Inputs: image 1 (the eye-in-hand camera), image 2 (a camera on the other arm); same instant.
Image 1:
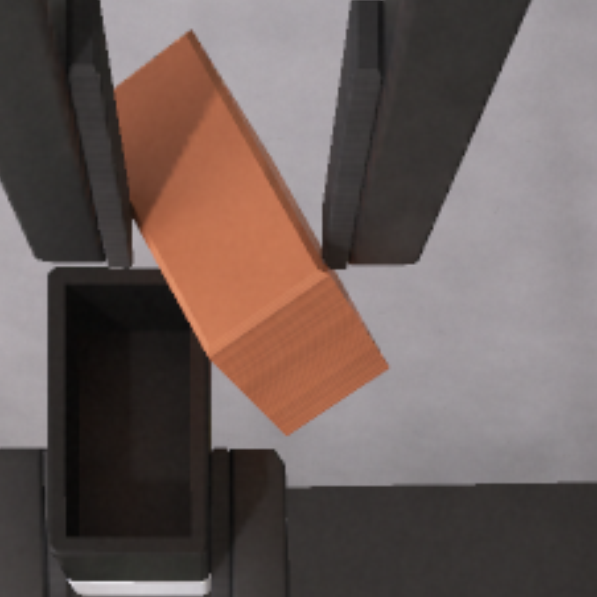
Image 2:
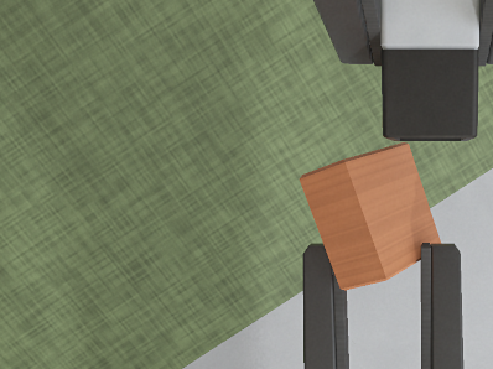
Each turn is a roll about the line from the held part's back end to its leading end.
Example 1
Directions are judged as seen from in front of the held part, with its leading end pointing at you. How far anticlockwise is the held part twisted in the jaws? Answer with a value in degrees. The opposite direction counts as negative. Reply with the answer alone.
-29
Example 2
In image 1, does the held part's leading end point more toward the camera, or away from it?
away
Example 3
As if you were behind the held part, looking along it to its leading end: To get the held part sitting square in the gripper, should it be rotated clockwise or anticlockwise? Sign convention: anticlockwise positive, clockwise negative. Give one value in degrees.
-29
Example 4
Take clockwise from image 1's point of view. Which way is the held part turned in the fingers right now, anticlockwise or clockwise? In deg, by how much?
anticlockwise, 29°
